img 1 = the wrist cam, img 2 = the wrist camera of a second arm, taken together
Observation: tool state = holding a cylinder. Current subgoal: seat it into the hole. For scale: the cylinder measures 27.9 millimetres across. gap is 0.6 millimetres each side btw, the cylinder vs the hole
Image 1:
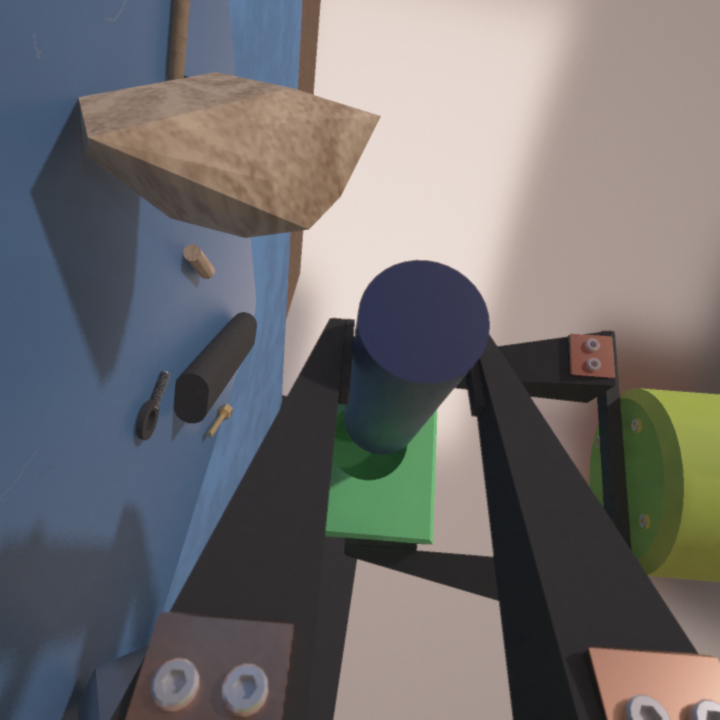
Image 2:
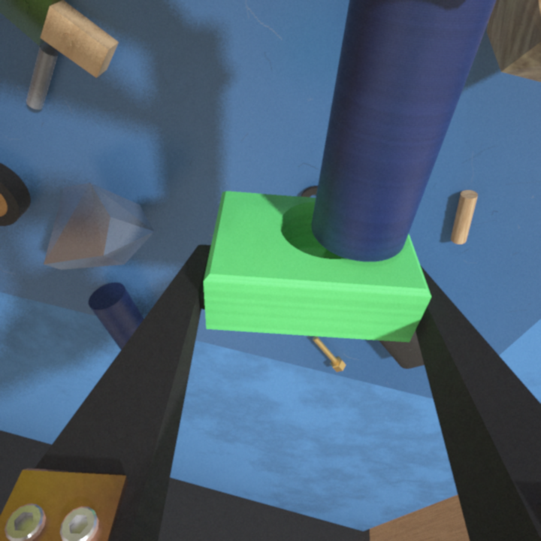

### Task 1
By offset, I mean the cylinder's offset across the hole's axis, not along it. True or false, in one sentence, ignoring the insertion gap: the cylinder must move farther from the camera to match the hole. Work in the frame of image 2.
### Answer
True, it must move farther from the camera.

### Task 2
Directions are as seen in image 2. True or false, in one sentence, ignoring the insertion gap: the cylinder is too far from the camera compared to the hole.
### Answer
False, it is not too far from the camera.

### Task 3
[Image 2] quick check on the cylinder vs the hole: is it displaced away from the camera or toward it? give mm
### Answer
toward the camera, 1.9 mm

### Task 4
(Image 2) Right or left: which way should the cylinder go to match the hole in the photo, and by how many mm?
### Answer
Left, 9.3 mm
